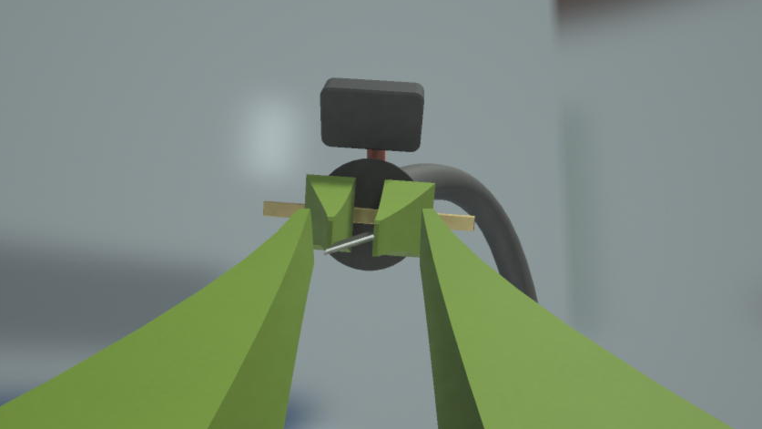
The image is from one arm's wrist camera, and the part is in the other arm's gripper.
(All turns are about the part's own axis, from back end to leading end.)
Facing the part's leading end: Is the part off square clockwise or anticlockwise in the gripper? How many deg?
Anticlockwise, 22°
